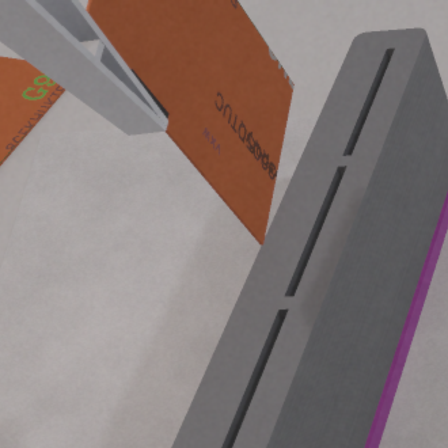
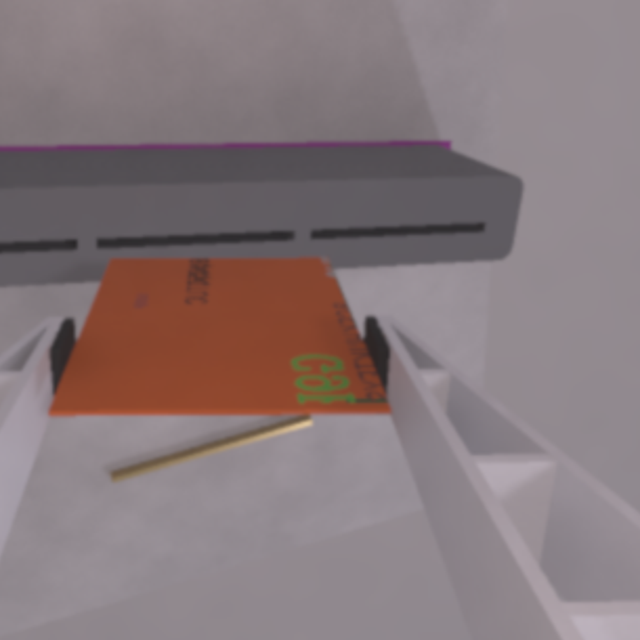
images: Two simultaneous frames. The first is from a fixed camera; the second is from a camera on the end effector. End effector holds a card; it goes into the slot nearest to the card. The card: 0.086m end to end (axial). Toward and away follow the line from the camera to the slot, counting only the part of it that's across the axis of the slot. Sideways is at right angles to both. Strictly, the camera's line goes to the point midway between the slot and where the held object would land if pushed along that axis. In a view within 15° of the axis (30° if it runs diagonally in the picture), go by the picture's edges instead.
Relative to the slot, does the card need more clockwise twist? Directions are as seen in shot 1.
Yes.

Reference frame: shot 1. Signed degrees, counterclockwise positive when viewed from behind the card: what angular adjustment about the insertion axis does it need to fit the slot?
-2

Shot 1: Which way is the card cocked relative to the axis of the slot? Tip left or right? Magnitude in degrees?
right, 9 deg

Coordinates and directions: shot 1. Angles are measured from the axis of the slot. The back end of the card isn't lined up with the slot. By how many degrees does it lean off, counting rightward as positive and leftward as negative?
-9°

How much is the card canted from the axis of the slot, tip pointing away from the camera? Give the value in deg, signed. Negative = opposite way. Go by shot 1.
12

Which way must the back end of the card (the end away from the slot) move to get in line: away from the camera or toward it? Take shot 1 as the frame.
Away from the camera

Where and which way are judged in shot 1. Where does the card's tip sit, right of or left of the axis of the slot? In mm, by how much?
left, 2.5 mm

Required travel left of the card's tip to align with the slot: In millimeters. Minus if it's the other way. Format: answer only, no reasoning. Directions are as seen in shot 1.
-2.5
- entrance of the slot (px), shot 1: x=317, y=228
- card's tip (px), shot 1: x=278, y=162
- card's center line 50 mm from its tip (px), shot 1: x=188, y=42
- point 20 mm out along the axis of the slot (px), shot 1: x=293, y=174
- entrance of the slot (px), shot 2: x=198, y=239
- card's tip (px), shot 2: x=219, y=259
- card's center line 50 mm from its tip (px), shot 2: x=219, y=331
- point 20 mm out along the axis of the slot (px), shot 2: x=217, y=261
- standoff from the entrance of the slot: 25.2 mm
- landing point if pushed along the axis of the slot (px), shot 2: x=195, y=231
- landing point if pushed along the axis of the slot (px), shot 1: x=308, y=230

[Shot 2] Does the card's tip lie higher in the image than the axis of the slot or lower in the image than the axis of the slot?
higher

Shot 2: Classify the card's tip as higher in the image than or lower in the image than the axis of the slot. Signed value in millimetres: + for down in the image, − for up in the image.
-2.4
